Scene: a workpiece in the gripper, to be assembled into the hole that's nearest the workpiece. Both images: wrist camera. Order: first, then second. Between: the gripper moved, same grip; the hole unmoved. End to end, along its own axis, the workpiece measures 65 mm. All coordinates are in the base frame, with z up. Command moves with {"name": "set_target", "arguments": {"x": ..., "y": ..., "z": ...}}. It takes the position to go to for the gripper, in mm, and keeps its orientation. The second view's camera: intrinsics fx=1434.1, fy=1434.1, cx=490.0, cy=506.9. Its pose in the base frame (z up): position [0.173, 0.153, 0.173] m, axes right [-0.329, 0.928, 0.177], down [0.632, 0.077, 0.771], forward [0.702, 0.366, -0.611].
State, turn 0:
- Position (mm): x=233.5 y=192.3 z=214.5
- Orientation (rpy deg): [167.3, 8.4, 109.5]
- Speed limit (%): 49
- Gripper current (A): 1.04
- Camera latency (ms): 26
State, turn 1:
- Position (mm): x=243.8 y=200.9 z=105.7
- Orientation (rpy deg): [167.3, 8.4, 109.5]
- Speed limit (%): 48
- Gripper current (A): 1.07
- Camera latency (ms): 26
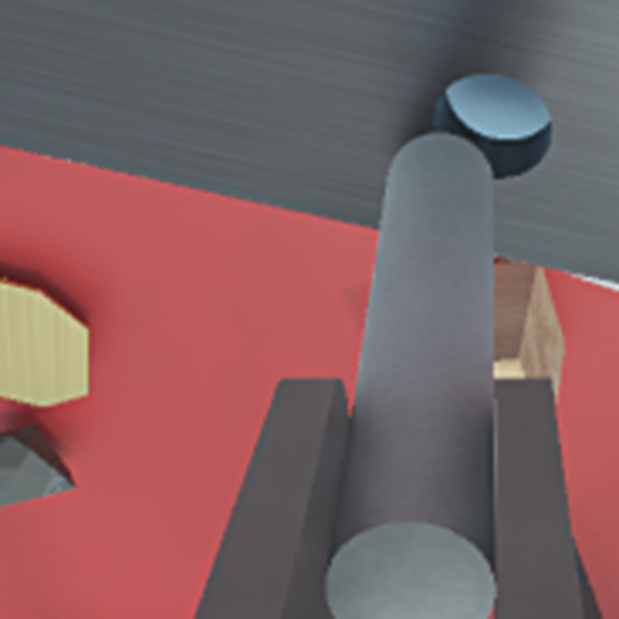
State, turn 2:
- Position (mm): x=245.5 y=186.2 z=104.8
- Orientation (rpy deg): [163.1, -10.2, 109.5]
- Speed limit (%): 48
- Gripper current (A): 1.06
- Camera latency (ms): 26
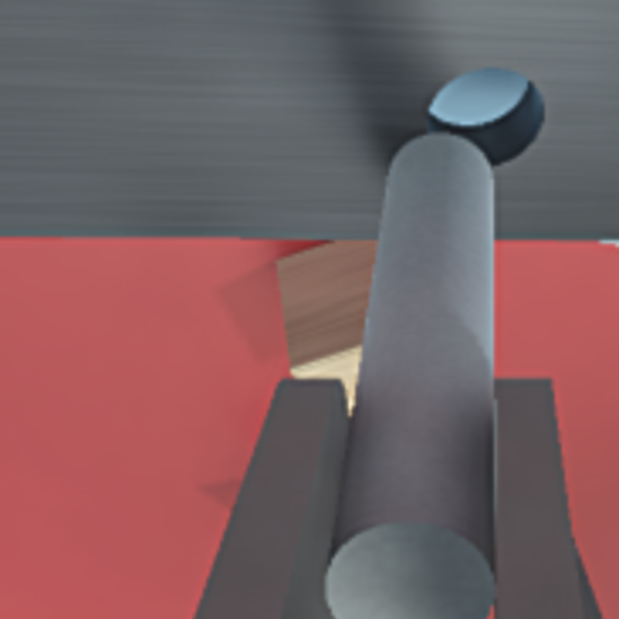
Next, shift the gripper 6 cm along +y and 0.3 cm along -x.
{"name": "set_target", "arguments": {"x": 242.5, "y": 246.2, "z": 104.8}}
